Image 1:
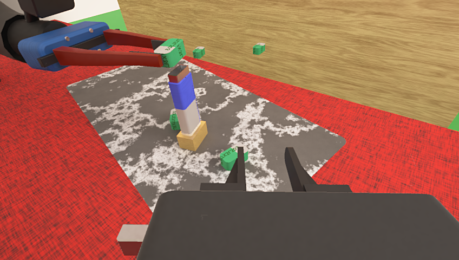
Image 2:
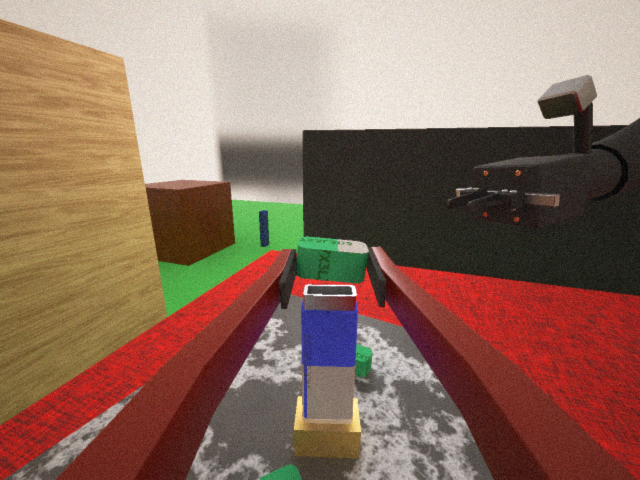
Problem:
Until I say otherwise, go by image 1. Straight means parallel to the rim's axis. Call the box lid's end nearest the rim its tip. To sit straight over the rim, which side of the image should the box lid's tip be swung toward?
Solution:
Left
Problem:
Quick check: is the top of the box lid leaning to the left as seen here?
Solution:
Yes.
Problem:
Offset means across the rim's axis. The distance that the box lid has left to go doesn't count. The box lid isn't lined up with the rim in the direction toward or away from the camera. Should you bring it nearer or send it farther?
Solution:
Nearer
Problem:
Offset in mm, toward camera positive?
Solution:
-2.4 mm
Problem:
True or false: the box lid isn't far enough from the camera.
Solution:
False
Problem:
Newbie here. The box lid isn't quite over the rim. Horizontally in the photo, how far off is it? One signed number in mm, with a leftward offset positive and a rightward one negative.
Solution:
+3.0 mm
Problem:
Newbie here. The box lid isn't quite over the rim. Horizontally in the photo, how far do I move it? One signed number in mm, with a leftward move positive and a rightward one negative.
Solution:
-3.0 mm
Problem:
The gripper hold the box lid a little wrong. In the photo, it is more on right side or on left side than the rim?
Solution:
Left side
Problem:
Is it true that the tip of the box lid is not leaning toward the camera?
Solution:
Yes
